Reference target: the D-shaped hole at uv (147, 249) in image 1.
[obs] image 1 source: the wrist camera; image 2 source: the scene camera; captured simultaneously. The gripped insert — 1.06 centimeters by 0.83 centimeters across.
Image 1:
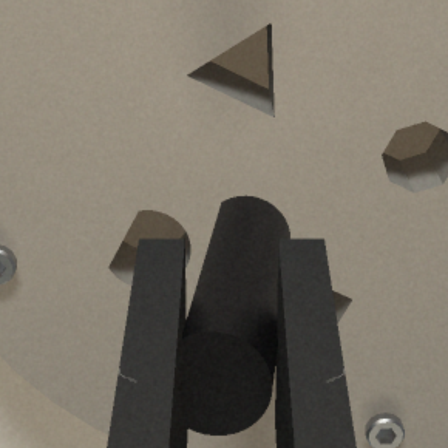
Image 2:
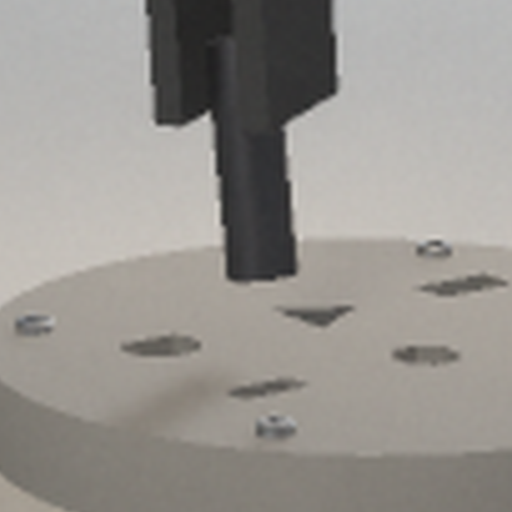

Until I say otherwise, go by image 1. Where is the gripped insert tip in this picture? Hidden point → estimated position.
(246, 237)

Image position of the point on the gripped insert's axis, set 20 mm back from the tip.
(229, 314)

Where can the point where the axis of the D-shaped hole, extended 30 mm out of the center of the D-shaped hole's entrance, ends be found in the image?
(135, 383)

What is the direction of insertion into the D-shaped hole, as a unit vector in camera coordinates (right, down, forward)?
[-0.03, -0.33, 0.94]

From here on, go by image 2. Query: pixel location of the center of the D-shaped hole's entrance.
(160, 345)

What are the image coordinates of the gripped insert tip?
(260, 275)

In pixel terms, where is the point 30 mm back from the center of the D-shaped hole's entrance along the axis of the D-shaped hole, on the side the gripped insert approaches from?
(158, 136)

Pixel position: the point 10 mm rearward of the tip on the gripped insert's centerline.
(254, 205)

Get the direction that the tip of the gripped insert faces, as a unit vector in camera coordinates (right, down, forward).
[0.10, 0.99, 0.04]

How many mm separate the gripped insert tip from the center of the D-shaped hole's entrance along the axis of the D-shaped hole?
10 mm

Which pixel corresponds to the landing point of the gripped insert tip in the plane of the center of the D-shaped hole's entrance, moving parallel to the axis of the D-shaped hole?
(261, 344)

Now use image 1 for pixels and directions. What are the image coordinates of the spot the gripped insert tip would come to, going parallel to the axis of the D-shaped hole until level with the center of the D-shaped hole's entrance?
(242, 201)

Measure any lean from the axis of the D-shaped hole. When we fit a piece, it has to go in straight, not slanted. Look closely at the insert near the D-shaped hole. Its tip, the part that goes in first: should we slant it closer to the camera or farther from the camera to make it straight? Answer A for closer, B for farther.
A

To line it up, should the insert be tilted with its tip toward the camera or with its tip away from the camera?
Tilt it 3° with its tip toward the camera.

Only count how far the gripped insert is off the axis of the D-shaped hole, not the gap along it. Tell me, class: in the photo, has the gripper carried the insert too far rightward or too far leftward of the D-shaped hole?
It has carried it too far rightward.

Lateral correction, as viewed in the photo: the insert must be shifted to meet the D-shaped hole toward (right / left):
Left

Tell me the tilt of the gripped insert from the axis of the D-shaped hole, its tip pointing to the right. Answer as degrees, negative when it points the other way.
8

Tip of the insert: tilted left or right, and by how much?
Right by 8°

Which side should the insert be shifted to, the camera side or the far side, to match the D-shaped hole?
The far side, 7 mm.

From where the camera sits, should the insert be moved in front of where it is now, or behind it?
behind

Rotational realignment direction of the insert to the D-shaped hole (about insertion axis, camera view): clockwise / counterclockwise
clockwise
